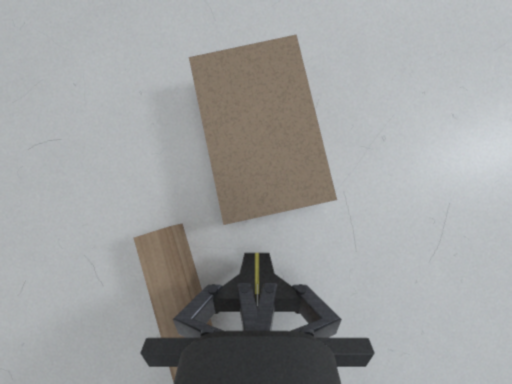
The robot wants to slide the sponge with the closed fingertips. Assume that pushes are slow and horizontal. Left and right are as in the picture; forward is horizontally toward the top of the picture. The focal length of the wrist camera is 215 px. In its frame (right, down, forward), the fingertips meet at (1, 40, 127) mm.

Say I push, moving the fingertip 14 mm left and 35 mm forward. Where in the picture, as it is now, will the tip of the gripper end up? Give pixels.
(233, 199)

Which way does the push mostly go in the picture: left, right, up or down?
up

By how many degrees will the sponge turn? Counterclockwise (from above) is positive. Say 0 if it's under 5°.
-11
